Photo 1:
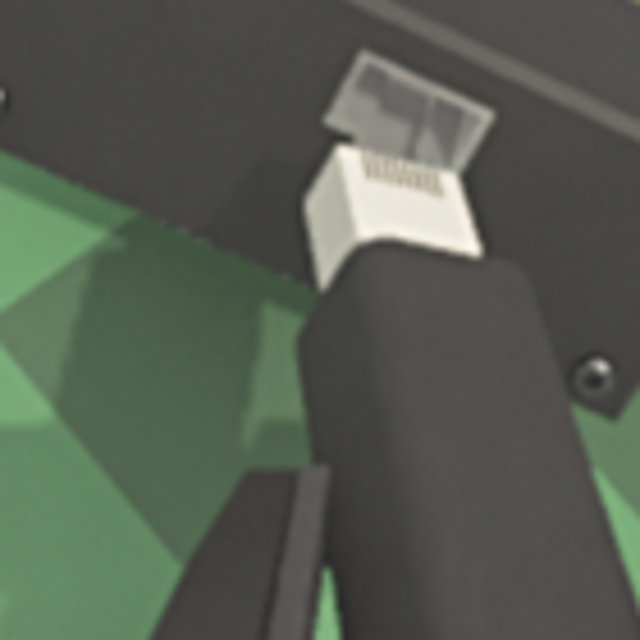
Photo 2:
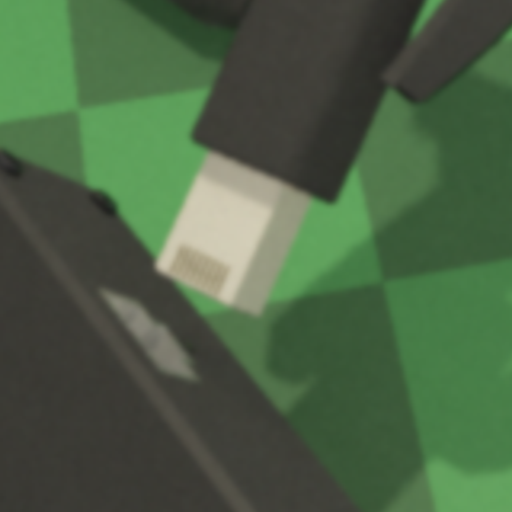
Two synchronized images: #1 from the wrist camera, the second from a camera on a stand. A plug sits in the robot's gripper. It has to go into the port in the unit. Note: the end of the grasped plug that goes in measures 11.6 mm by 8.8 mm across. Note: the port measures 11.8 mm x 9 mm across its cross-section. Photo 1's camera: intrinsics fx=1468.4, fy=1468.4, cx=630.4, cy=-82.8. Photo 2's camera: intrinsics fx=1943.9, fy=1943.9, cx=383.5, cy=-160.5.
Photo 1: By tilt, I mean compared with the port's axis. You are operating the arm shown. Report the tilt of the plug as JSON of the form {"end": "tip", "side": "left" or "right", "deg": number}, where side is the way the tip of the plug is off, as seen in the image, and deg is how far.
{"end": "tip", "side": "left", "deg": 20}

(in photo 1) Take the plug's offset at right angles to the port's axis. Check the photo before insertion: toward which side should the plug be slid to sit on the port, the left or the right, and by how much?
The right, 1 mm

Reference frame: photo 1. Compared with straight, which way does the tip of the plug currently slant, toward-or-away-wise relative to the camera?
Toward the camera

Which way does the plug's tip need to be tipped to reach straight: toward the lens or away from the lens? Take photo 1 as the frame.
Away from the lens, by 4°.

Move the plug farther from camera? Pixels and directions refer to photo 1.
No

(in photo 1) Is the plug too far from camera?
Yes

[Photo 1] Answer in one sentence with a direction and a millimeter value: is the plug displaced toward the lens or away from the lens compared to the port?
It is displaced 3 mm away from the lens.
